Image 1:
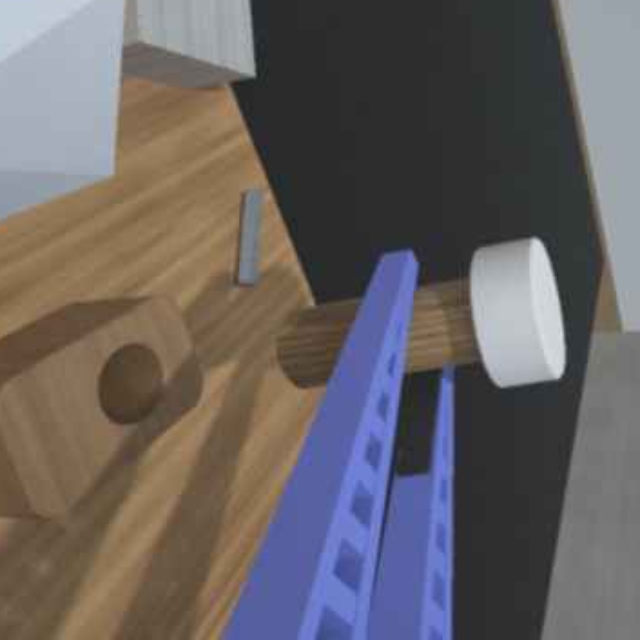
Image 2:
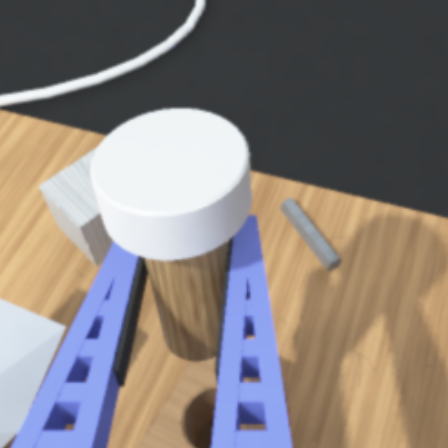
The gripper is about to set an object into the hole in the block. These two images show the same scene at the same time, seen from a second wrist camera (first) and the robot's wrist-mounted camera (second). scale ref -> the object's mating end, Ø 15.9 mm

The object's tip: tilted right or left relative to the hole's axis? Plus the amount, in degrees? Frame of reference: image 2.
3° left
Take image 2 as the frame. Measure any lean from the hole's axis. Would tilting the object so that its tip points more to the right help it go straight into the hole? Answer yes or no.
yes
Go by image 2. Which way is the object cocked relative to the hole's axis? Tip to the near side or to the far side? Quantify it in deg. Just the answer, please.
7° to the near side
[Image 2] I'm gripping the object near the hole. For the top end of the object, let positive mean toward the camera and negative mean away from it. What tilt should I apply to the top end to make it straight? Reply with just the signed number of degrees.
7
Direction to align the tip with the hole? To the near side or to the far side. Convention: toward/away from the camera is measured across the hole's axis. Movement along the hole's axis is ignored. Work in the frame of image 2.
near side
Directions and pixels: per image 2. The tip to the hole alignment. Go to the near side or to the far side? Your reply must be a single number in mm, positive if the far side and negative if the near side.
-5.8
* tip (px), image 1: [294, 350]
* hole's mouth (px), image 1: [134, 383]
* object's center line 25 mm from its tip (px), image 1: [411, 330]
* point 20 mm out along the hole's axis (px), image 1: [215, 380]
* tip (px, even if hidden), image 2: [201, 332]
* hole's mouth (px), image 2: [215, 418]
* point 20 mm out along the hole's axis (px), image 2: [207, 388]
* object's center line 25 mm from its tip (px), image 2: [188, 260]
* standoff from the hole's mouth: 35.7 mm
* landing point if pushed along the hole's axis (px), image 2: [217, 394]
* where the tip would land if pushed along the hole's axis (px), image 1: [150, 358]
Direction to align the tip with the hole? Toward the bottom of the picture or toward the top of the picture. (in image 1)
down
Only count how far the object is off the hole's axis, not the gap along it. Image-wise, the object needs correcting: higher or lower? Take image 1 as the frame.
Lower
